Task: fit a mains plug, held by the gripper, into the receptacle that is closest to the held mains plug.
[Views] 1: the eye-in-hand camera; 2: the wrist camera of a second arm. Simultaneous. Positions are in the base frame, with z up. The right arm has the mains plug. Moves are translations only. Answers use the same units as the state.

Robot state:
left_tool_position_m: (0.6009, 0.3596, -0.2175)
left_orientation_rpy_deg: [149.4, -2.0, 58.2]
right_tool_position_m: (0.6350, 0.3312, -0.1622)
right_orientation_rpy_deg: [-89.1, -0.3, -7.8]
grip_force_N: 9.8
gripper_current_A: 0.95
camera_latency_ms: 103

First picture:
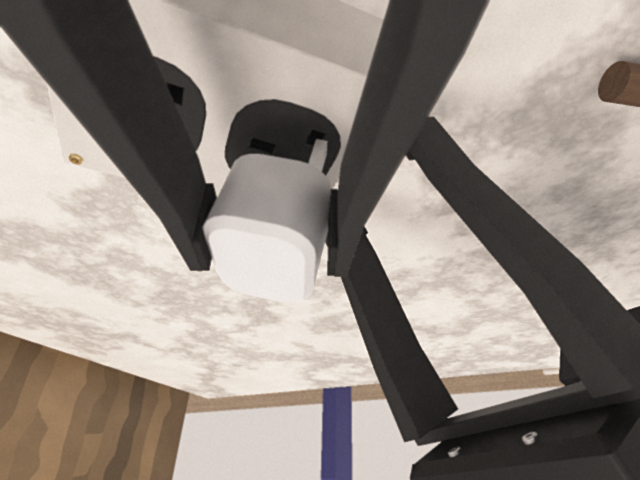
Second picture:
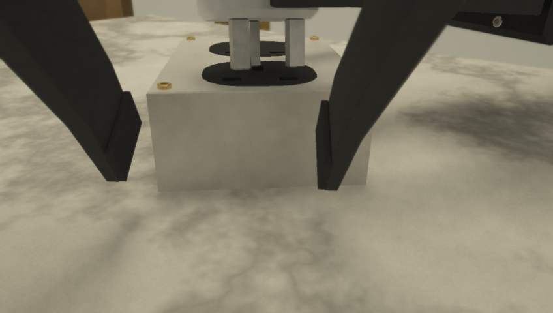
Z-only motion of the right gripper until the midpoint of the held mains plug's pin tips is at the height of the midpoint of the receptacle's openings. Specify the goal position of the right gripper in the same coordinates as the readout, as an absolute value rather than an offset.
(0.6350, 0.3312, -0.1658)
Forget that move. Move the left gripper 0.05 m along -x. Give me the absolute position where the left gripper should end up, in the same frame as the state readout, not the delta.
(0.5509, 0.3596, -0.2175)
